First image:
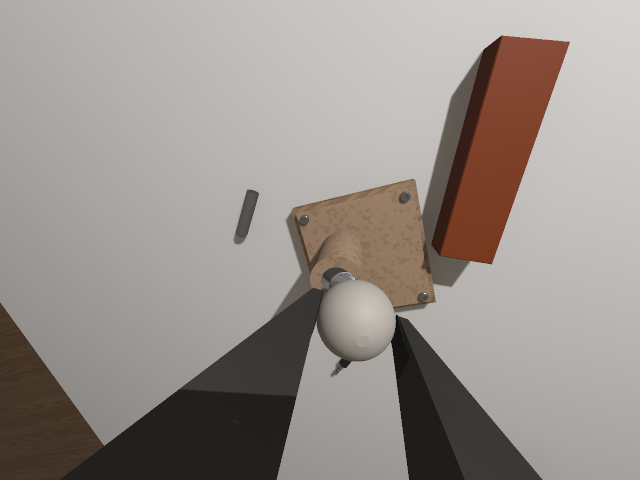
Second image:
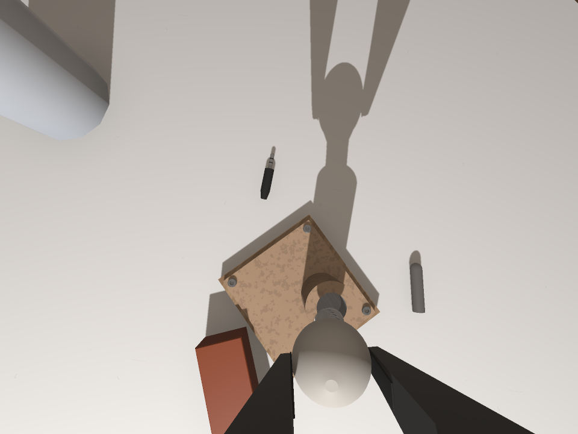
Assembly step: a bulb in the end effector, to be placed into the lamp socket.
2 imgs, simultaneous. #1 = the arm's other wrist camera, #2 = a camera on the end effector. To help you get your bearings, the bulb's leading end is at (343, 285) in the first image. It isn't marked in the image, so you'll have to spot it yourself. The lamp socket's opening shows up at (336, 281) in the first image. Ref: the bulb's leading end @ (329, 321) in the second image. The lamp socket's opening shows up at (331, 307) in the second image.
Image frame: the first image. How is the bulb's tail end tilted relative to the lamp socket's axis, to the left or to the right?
Right

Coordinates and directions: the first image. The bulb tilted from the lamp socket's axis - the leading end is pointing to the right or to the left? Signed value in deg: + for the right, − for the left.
-10

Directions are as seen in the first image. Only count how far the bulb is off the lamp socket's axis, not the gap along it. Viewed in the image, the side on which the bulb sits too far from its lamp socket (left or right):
Right

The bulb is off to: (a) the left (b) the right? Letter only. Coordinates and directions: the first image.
b

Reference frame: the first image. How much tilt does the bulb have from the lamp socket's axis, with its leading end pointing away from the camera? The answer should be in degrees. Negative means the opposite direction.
7

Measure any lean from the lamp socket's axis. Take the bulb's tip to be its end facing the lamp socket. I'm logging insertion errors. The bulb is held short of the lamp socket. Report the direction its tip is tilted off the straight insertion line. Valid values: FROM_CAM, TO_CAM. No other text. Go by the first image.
FROM_CAM

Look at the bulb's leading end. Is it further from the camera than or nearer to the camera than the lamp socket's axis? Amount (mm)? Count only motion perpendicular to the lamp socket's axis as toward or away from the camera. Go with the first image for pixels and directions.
3.8 mm nearer

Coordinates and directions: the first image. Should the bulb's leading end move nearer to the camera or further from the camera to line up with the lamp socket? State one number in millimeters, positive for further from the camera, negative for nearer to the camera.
3.8
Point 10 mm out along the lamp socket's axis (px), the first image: (335, 289)
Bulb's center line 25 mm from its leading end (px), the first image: (350, 306)
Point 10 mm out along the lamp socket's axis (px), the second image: (334, 312)
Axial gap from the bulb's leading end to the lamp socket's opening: 11.4 mm
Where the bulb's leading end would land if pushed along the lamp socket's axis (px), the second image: (326, 316)
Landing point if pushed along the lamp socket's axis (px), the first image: (344, 276)
